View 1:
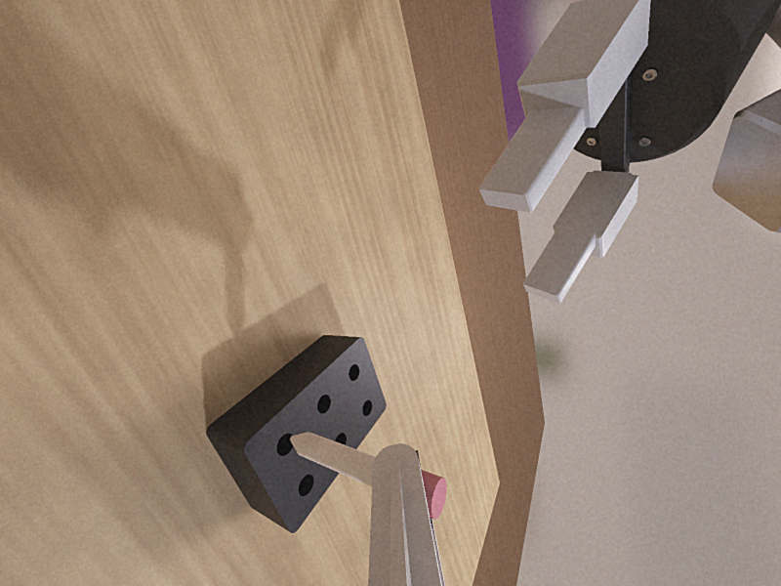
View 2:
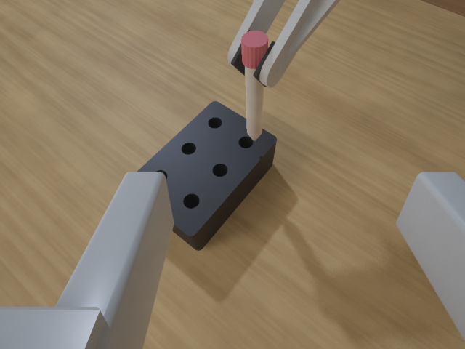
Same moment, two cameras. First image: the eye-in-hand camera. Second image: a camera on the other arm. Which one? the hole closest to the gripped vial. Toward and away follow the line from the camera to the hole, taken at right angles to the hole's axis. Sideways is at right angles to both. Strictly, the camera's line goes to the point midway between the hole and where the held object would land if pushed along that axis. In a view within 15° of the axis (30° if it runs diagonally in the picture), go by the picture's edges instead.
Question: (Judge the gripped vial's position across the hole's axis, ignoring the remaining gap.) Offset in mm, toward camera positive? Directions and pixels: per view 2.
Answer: 4.4 mm
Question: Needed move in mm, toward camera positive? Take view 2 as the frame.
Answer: -4.4 mm
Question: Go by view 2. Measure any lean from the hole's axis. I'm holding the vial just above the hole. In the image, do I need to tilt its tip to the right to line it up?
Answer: No
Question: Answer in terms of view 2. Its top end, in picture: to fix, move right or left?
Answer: right
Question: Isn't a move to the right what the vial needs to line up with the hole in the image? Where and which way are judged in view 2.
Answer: No
